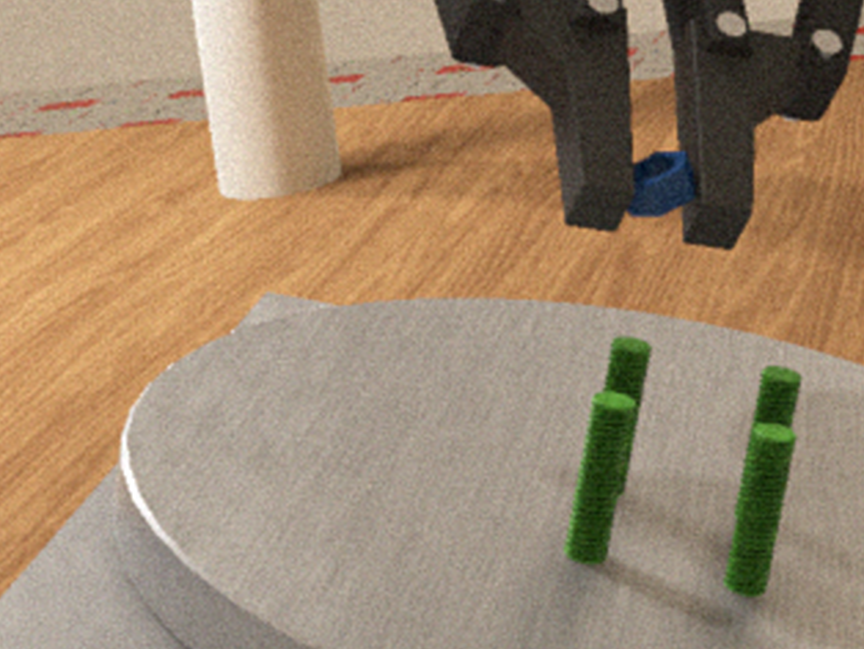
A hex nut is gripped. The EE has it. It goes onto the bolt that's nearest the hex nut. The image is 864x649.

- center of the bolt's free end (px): (632, 343)
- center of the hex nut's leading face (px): (664, 200)
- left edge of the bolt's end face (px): (612, 339)
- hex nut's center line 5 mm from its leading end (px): (652, 169)
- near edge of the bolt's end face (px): (630, 350)
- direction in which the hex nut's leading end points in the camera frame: [0.31, 0.90, 0.30]
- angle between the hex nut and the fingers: 63 deg
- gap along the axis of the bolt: 22.9 mm
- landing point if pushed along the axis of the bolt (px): (635, 353)
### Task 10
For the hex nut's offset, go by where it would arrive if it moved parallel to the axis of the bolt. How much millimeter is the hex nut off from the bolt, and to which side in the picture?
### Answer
0.7 mm to the right
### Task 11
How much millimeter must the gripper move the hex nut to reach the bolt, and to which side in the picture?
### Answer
0.7 mm to the left
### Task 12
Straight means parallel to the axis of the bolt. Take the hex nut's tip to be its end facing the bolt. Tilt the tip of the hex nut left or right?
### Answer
Left
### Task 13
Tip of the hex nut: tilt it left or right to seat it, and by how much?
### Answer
Left by 28°
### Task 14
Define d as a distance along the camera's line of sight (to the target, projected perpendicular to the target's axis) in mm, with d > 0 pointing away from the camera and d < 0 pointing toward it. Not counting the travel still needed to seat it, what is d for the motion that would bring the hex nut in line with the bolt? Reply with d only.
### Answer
4.0
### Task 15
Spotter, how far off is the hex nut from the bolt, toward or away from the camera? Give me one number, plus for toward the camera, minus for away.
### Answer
+4.0 mm
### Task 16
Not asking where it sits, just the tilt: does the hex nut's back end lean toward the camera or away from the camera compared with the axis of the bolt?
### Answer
toward
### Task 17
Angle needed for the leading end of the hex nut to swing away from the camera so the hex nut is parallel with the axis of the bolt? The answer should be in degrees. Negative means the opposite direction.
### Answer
-11
